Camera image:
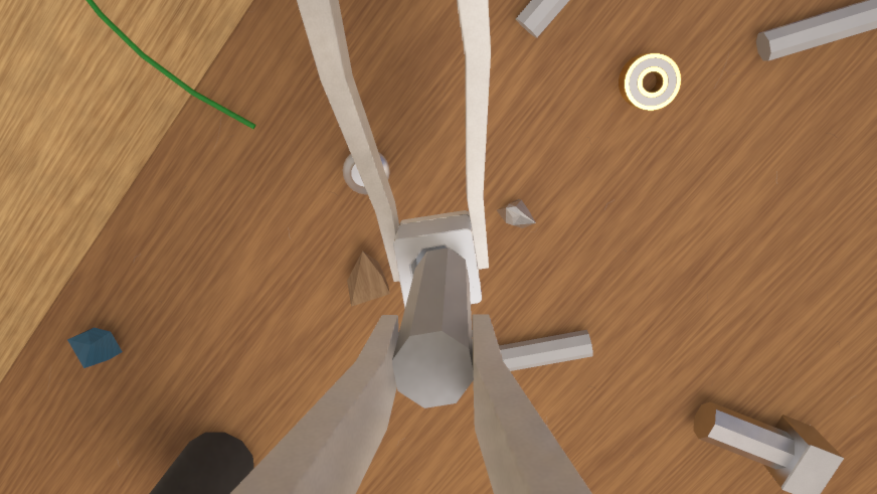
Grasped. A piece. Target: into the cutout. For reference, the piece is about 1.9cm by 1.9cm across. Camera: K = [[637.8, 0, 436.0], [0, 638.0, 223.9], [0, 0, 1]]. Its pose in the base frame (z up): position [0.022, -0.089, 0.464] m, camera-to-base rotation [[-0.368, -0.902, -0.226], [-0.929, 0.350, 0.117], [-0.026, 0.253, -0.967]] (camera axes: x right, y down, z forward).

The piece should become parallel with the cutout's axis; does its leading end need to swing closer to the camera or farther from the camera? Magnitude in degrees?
closer, 2.5°
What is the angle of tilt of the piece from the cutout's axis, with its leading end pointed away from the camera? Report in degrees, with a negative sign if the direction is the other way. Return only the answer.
2.5
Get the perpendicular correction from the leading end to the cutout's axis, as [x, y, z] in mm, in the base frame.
[-1.0, 2.4, 0.0]
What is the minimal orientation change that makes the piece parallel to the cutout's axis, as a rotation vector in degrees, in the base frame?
[-1, -3, 0]
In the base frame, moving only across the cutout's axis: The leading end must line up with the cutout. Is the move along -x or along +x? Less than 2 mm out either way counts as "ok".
ok
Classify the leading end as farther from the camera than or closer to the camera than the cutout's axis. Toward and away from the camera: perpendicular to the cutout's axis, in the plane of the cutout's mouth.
closer
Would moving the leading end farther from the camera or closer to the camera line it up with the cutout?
farther
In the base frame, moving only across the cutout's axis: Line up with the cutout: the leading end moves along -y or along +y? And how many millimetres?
+y, 2.4 mm
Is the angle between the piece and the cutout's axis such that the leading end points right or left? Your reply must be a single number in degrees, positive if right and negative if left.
0.6
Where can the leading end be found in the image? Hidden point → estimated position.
(442, 273)
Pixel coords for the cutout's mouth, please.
(437, 271)
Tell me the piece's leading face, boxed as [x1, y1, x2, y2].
[415, 248, 468, 299]
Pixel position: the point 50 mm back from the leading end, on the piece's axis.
(437, 320)
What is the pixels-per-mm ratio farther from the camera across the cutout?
2.5
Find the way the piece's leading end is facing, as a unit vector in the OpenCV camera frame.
[0.04, -0.20, 0.98]
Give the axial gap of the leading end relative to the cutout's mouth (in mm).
8.0 mm
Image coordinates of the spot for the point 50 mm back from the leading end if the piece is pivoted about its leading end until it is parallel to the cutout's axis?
(439, 327)
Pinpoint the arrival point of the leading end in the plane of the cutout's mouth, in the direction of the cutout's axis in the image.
(442, 267)
